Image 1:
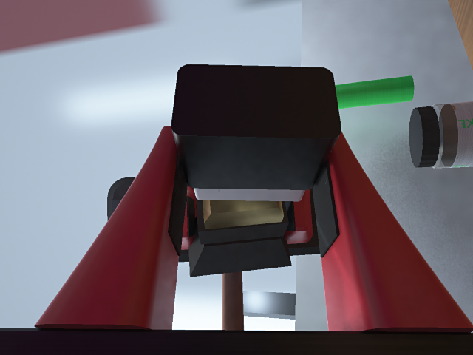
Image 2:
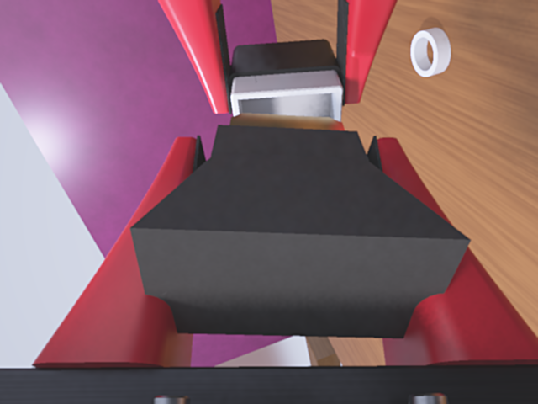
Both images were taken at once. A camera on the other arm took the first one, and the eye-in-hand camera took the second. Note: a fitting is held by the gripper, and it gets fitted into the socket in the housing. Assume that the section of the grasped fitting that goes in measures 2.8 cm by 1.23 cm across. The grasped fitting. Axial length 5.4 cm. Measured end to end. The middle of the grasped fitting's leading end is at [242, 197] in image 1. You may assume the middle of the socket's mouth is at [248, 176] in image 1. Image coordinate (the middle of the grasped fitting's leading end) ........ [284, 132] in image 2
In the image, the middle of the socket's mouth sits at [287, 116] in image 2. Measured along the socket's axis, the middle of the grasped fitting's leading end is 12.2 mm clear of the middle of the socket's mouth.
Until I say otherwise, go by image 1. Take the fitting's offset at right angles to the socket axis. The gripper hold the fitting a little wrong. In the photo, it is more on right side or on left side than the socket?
Left side
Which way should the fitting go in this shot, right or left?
It should go right.
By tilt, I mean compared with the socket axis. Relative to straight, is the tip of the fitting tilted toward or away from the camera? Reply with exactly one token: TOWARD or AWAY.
AWAY
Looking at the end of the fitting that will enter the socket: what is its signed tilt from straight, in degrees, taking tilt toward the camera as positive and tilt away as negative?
-3°
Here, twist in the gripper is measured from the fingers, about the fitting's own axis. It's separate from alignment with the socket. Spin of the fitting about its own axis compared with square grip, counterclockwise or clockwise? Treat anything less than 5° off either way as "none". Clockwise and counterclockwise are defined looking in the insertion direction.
none
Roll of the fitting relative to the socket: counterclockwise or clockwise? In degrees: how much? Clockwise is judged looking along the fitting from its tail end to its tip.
clockwise, 7°
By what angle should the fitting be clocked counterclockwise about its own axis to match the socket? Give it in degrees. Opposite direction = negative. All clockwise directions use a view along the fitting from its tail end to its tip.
+7
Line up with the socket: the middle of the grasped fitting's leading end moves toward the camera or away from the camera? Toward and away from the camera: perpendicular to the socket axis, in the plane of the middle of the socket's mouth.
away
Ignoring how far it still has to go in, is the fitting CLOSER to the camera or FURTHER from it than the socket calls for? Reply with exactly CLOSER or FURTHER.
CLOSER
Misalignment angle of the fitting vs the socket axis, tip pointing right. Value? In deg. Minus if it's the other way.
0
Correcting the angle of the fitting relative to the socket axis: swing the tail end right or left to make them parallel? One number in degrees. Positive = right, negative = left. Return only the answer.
0
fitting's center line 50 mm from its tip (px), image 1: [238, 243]
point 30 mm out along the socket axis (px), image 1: [245, 211]
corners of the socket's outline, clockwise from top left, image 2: [237, 99], [337, 92], [335, 132], [242, 138]
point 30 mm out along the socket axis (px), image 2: [294, 176]
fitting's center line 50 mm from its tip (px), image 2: [294, 271]
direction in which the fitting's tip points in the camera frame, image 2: [-0.01, -0.61, 0.79]
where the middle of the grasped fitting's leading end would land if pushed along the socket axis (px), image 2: [282, 111]
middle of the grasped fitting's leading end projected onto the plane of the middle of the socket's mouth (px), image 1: [244, 181]
